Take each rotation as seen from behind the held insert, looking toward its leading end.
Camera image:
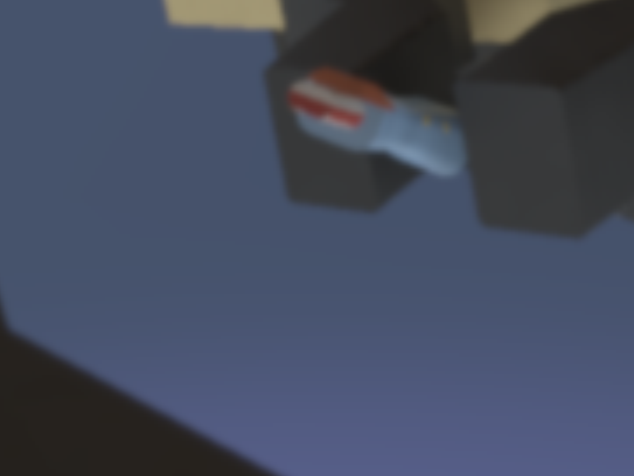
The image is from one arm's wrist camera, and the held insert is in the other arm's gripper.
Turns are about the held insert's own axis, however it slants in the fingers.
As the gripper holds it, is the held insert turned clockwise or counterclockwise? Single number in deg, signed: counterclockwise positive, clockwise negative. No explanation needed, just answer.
15
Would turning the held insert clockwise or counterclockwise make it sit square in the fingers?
Clockwise
